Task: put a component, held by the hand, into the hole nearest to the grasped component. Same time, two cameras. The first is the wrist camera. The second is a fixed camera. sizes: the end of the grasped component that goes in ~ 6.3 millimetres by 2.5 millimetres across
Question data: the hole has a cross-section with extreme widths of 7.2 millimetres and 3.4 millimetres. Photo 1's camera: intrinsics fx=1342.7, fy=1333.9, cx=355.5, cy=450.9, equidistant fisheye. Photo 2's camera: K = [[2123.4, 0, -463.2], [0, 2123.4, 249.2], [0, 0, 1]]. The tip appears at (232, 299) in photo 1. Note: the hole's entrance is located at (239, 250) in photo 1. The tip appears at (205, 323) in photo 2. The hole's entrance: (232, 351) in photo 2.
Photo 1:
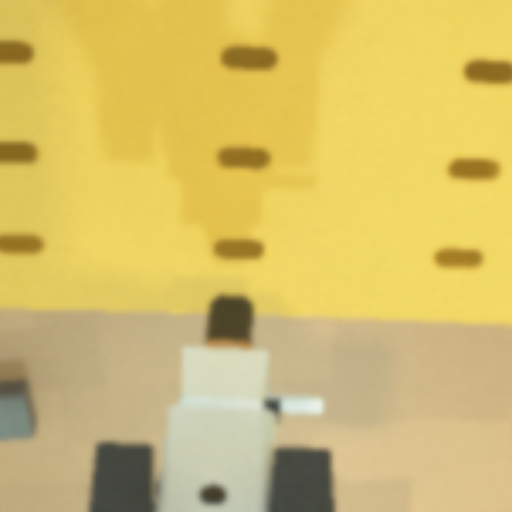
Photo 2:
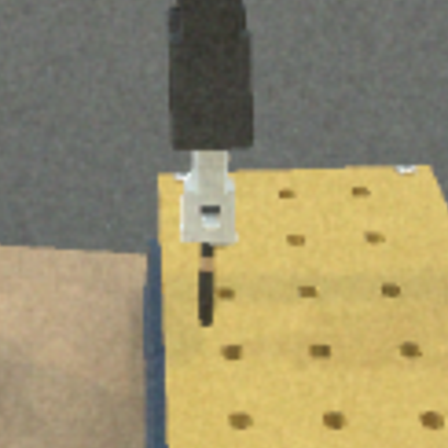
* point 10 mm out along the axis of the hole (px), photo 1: (238, 294)
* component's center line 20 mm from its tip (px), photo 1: (223, 393)
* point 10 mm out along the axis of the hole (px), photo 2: (231, 300)
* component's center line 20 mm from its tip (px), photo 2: (208, 217)
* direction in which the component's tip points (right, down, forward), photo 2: [0.07, 0.96, 0.28]
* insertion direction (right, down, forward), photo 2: [0.12, 0.94, 0.31]
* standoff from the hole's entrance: 5.4 mm
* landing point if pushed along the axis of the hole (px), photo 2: (206, 350)
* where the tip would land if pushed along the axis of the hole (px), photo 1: (232, 276)
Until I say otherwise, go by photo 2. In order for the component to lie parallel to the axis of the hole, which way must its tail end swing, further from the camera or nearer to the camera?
nearer
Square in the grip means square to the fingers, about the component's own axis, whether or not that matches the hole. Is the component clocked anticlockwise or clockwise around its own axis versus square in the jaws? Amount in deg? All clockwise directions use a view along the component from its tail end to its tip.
0 degrees
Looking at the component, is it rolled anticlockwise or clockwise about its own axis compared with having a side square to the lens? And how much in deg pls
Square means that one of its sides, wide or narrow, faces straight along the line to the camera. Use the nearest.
Unclear from this view: somewhere between 16 degrees clockwise and 31 degrees anticlockwise. I'd look again from closer, or from another side.
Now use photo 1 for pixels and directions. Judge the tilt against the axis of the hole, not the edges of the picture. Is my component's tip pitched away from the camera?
Yes.
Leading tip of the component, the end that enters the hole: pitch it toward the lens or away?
Toward the lens
